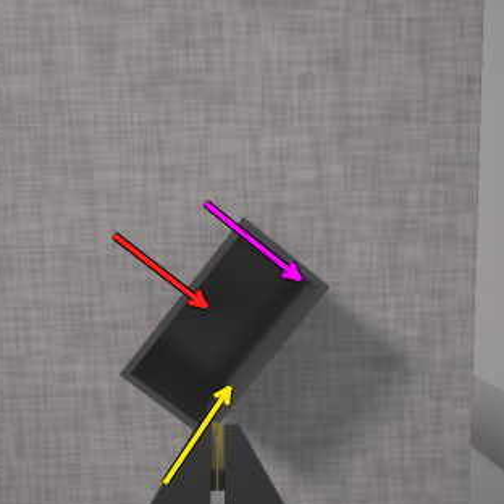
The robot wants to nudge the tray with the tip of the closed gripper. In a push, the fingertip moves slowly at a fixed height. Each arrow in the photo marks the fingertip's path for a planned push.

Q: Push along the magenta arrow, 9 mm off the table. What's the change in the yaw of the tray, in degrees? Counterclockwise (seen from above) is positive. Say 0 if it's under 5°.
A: -46
